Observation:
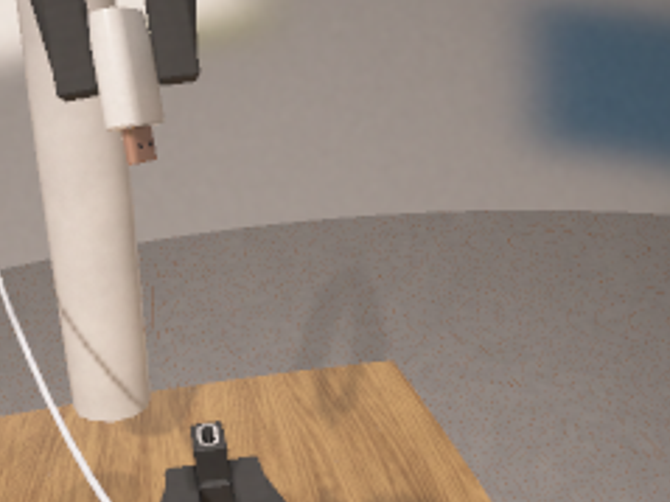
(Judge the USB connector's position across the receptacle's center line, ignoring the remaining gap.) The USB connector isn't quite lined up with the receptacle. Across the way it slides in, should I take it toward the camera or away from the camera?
away
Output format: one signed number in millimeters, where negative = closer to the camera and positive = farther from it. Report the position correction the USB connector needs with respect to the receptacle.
4
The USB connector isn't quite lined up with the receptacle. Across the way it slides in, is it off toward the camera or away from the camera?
toward
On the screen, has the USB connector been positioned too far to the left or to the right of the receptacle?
It has been positioned too far to the left.
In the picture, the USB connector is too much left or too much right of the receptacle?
Too much left
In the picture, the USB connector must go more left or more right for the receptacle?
More right
